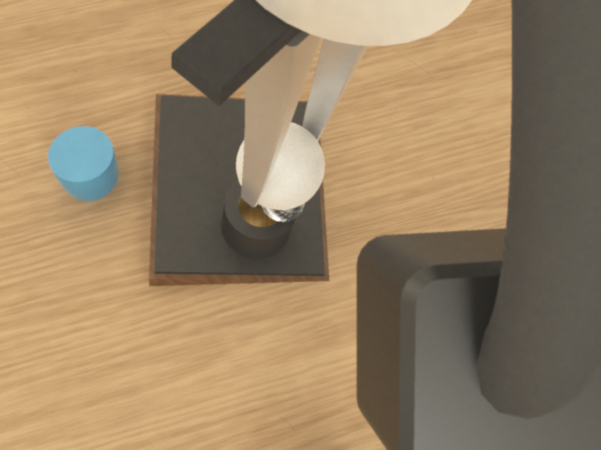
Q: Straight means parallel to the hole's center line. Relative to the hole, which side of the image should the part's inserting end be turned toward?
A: Left
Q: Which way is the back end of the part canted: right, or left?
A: It's canted left.
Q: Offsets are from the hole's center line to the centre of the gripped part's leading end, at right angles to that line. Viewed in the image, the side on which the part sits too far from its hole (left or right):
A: Right
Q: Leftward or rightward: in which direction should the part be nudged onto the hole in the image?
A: Leftward
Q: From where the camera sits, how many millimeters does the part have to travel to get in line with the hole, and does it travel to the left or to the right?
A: 7.8 mm, to the left
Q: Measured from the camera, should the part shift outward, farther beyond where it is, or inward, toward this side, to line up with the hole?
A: Inward
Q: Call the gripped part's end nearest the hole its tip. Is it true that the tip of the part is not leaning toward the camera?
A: Yes
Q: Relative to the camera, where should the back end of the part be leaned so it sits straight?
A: Away from the camera
